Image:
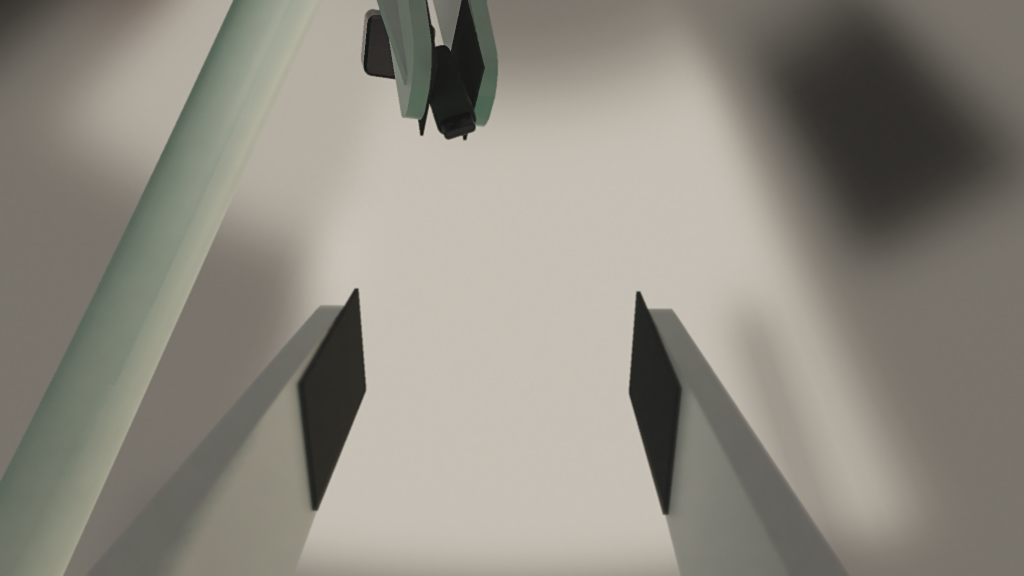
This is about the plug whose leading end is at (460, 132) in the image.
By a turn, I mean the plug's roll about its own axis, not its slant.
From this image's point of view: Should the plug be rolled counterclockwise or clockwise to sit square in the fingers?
Clockwise

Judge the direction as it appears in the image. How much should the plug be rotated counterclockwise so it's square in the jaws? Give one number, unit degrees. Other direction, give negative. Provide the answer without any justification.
-26.2

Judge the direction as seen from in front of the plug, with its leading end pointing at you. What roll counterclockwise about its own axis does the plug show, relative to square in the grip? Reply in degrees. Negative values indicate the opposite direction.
26.2

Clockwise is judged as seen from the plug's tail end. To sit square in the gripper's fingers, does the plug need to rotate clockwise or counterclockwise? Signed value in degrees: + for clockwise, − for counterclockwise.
-26.2
